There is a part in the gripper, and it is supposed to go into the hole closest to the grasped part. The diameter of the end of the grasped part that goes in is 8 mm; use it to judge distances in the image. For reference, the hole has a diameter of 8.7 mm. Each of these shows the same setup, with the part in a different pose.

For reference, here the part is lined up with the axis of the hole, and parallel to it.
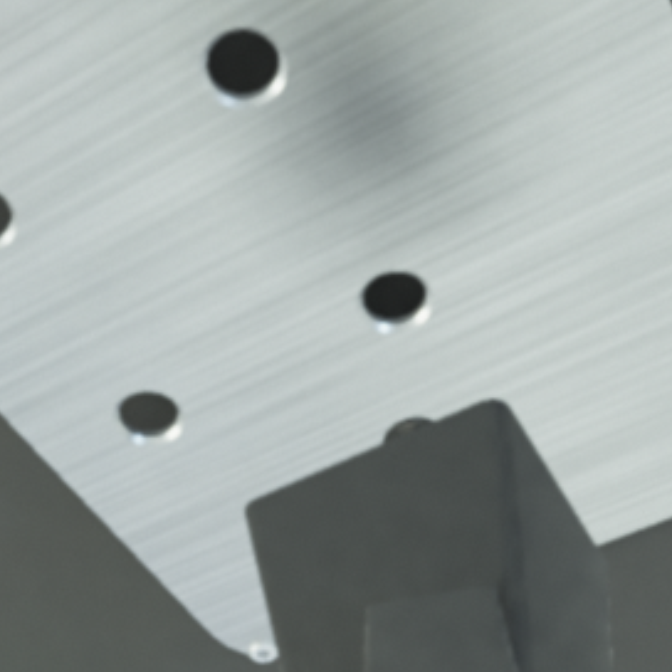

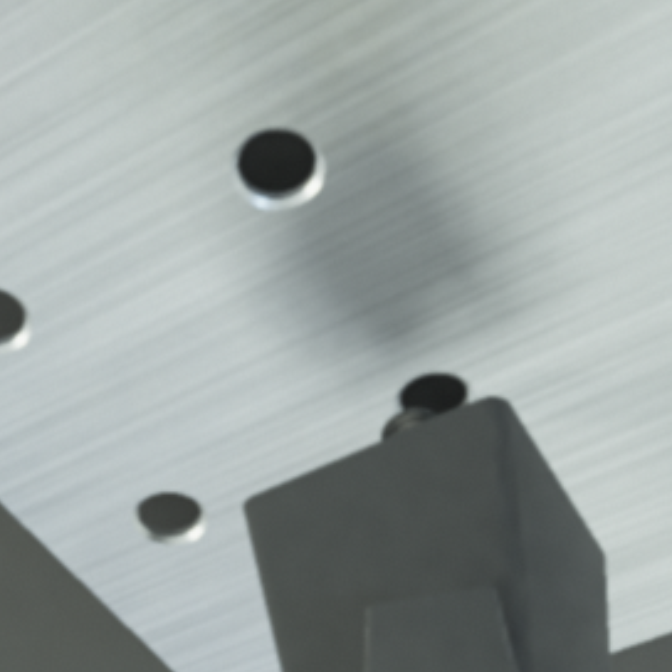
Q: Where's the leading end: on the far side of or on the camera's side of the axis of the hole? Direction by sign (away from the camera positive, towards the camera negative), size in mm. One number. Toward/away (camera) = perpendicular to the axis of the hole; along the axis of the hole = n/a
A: -4
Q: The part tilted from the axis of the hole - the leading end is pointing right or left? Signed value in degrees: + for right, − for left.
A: 0
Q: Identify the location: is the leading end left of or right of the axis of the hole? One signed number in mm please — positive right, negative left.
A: -3
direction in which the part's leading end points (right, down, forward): [-0.01, -0.72, 0.69]

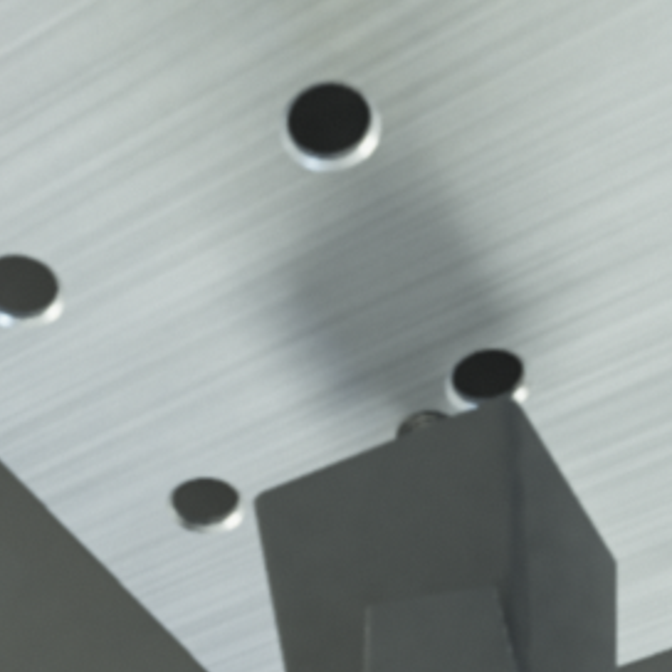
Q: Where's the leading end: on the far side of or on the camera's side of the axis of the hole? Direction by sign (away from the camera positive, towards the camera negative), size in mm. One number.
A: +3
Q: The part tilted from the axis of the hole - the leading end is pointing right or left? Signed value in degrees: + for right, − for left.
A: +2
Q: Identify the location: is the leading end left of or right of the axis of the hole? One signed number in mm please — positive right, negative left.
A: -8
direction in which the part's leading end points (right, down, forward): [0.03, -0.72, 0.69]

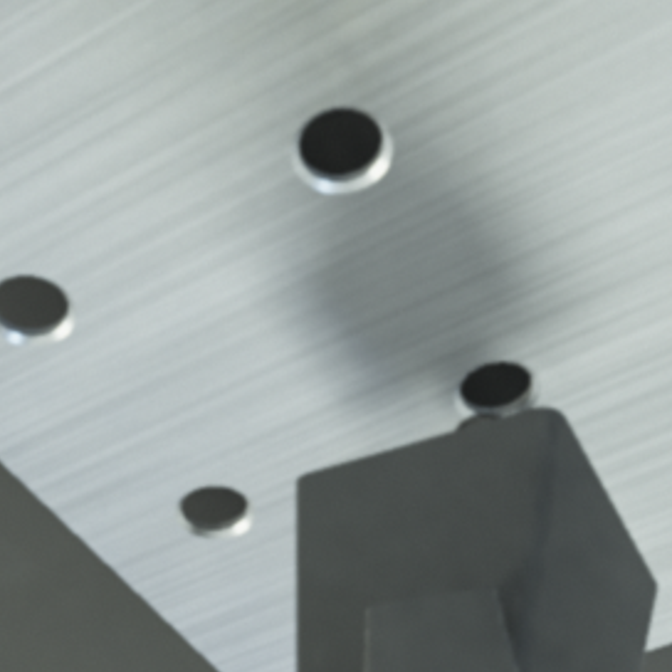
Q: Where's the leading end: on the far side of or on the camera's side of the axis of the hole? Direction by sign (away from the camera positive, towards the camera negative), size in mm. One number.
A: +3
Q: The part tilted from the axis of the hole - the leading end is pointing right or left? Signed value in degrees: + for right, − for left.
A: +11
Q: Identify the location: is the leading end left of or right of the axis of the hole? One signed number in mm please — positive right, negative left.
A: -2
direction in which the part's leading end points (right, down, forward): [0.19, -0.72, 0.67]

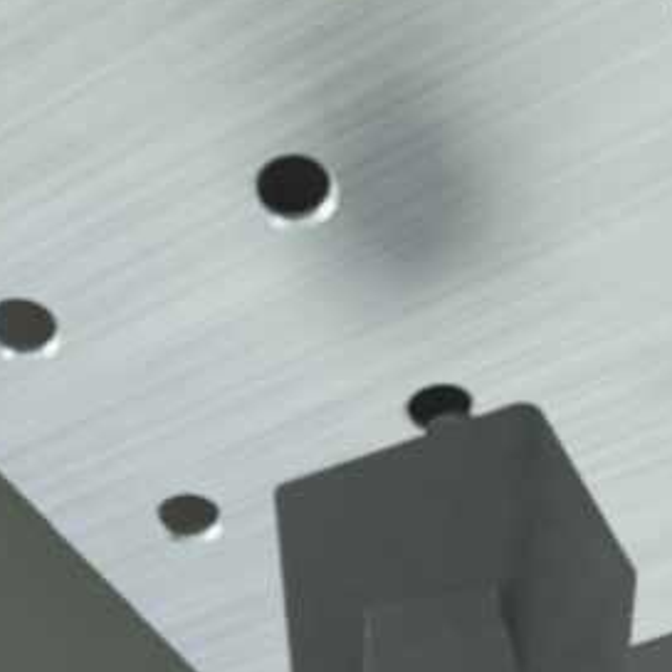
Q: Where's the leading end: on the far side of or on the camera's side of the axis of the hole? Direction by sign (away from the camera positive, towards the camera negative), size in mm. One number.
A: -10
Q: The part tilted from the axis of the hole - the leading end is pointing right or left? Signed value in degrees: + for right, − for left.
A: +6
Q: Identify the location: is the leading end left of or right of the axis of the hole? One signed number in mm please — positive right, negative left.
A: +2
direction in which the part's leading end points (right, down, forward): [0.11, -0.72, 0.69]

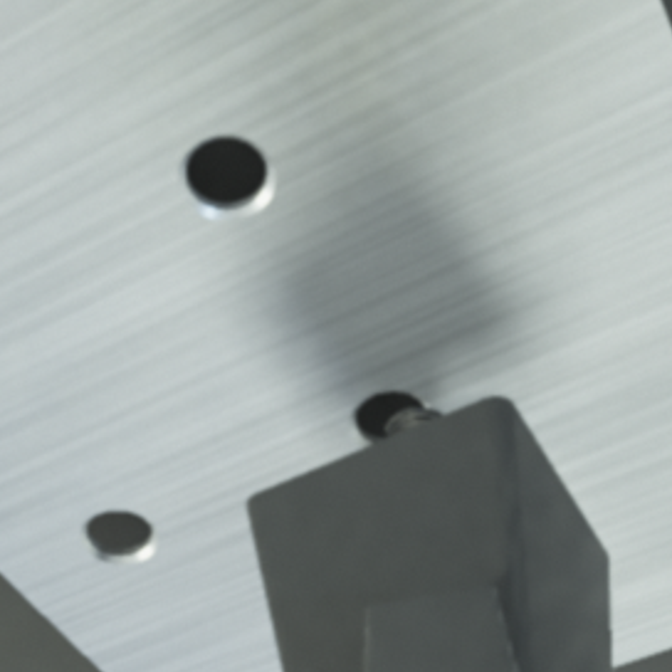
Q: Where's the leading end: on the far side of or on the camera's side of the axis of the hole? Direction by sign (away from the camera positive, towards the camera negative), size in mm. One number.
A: -1
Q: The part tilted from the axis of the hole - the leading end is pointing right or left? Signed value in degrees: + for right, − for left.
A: +1
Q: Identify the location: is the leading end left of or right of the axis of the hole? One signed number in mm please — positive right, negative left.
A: +3
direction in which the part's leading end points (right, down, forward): [0.01, -0.73, 0.68]

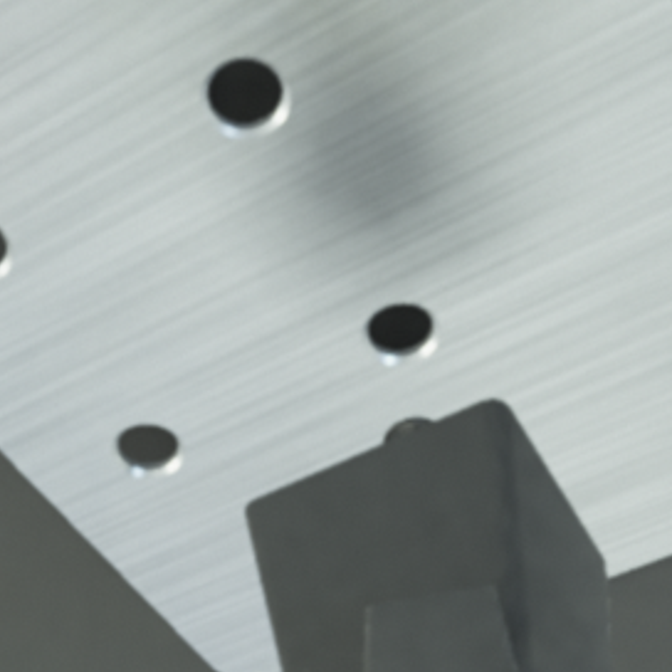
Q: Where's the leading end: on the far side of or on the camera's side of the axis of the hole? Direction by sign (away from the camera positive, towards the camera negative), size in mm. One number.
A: 0
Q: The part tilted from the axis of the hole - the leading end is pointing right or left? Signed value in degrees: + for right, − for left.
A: 0
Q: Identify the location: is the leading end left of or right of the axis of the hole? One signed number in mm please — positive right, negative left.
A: 0
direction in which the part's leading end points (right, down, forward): [0.00, -0.70, 0.71]
